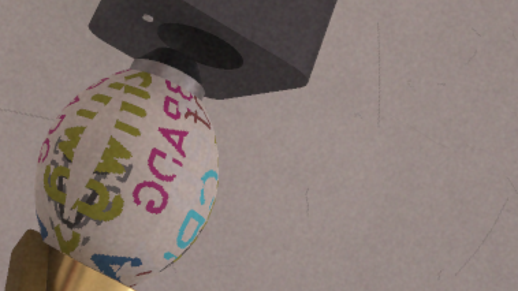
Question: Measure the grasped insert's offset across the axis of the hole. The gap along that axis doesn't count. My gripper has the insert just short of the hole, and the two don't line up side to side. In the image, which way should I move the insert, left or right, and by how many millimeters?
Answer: Right, 3.0 mm
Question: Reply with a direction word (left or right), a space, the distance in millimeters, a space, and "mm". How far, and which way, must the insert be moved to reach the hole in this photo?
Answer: right 3.0 mm
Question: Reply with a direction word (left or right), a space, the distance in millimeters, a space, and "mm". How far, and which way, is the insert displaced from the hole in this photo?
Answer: left 3.0 mm
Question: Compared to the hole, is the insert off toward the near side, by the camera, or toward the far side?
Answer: Toward the far side, 4.9 mm.
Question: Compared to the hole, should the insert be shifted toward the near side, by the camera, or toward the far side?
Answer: Toward the near side, 4.9 mm.
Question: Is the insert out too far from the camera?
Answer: Yes
